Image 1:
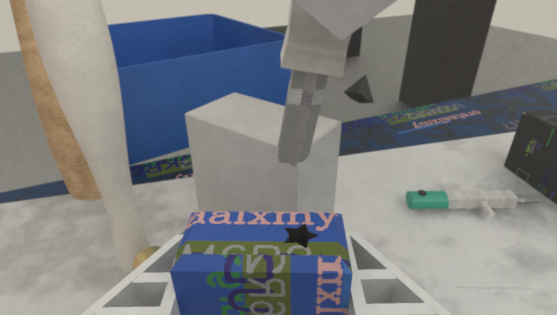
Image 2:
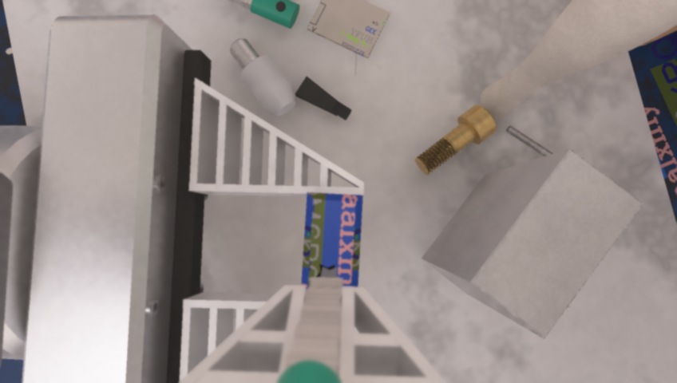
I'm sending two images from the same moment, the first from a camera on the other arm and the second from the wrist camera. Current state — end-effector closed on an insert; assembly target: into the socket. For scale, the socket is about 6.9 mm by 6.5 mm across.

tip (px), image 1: (290, 159)
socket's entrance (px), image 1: (299, 235)
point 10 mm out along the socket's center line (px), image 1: (300, 191)
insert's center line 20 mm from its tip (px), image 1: (315, 37)
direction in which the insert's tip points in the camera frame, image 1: [-0.16, 0.84, 0.51]
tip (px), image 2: (329, 275)
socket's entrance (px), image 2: (326, 274)
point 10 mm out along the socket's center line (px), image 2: (325, 279)
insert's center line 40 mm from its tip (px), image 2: (318, 352)
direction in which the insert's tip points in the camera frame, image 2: [0.03, -0.10, 0.99]
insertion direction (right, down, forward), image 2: [0.00, 0.08, 1.00]
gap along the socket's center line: 0.0156 m
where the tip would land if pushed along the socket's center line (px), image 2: (331, 268)
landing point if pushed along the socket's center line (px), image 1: (290, 231)
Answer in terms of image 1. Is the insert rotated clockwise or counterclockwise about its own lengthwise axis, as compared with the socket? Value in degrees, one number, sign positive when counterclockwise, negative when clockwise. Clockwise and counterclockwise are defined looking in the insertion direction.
2
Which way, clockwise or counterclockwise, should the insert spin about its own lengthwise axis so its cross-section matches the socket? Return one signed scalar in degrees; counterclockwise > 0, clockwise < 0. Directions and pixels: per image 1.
-2
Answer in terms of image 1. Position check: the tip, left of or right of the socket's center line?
left
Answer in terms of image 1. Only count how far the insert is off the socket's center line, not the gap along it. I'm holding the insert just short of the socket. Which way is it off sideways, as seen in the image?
Left.
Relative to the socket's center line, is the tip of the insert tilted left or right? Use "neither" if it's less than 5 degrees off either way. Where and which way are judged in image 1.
left
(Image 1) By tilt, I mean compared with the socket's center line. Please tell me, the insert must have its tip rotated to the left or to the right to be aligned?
To the right.
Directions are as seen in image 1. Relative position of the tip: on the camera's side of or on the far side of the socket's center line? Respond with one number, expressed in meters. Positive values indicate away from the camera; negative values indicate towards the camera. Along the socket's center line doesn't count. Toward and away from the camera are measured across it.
0.0011
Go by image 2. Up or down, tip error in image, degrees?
Up 10°
